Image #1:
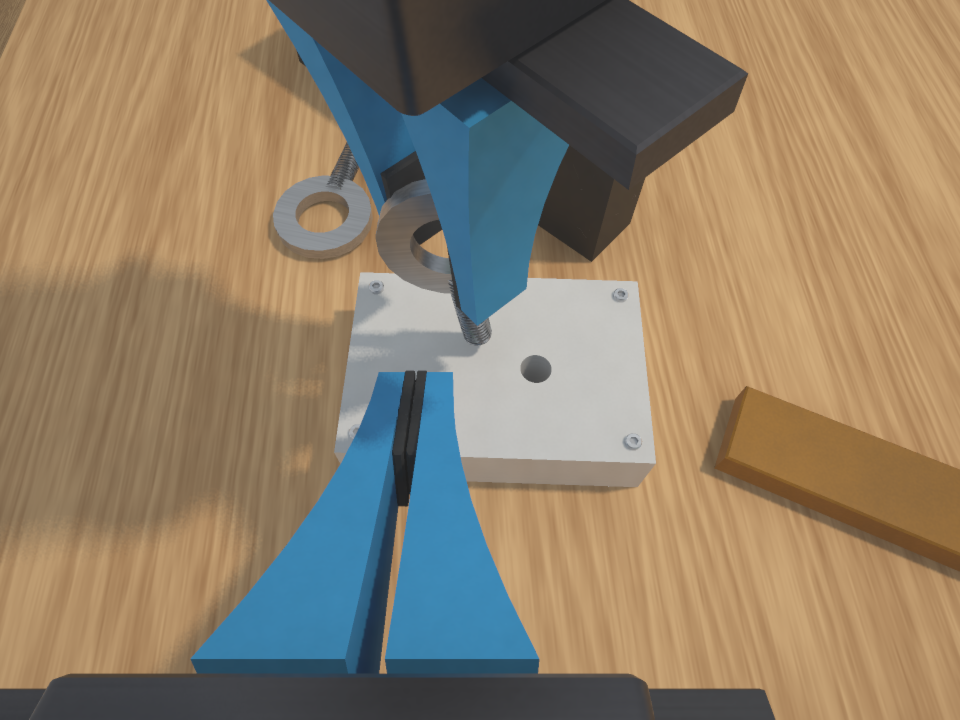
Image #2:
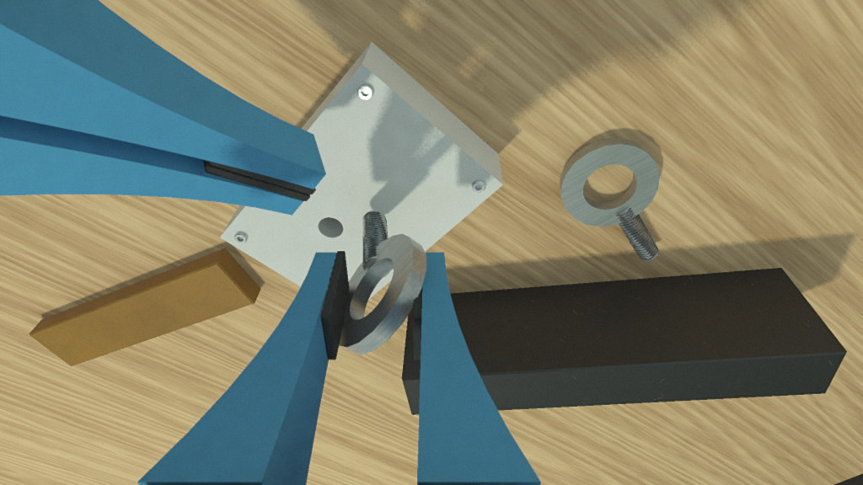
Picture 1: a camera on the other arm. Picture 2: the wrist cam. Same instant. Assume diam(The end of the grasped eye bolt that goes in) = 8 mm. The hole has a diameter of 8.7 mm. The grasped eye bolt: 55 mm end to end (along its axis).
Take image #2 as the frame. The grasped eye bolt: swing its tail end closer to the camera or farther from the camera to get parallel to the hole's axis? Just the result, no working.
Farther
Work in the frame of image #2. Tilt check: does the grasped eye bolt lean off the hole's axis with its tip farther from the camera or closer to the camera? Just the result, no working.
Farther
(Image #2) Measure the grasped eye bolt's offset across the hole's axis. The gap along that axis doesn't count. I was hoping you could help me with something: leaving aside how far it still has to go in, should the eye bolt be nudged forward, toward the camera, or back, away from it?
back
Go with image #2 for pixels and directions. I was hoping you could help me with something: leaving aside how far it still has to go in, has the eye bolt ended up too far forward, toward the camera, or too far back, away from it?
forward
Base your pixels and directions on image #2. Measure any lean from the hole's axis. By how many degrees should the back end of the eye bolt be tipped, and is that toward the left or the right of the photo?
7°, toward the left.
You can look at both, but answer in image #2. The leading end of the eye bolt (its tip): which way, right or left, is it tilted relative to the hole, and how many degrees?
Left, 7°
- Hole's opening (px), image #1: (535, 368)
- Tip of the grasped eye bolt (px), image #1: (477, 334)
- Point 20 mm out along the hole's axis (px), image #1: (543, 332)
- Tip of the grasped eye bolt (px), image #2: (374, 220)
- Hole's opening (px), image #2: (330, 227)
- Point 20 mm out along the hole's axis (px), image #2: (318, 265)
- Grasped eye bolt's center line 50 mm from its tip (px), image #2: (380, 322)
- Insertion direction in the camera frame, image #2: [0.04, -0.61, 0.79]
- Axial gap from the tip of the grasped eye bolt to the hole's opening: 5.4 mm
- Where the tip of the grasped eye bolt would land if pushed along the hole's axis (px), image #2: (376, 211)
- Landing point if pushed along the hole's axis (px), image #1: (477, 344)
